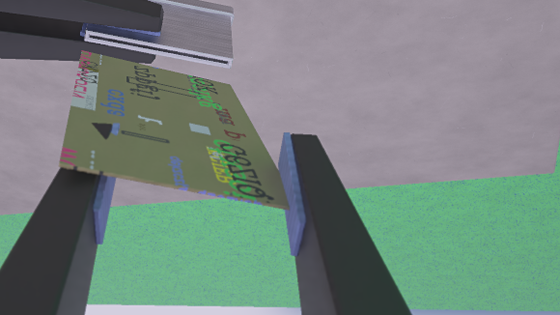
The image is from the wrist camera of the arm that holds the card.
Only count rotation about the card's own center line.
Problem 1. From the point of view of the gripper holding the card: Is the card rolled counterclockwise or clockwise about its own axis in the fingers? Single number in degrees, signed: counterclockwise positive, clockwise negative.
-13
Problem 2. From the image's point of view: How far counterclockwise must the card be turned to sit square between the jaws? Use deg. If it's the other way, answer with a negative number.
13
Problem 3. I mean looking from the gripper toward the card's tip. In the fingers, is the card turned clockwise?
Yes
